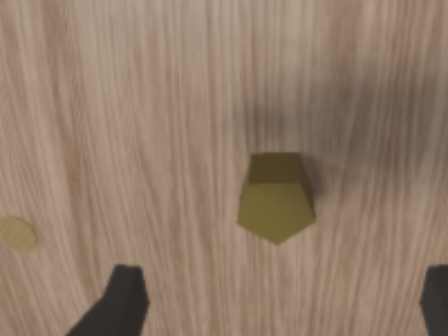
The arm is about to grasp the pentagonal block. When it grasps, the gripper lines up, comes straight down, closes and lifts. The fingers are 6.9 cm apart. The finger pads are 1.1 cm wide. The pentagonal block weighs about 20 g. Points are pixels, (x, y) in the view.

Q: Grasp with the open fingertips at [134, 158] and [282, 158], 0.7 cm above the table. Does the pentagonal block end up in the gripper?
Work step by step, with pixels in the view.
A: Way in: a finger hits the pentagonal block at [284, 192].
Answer: No
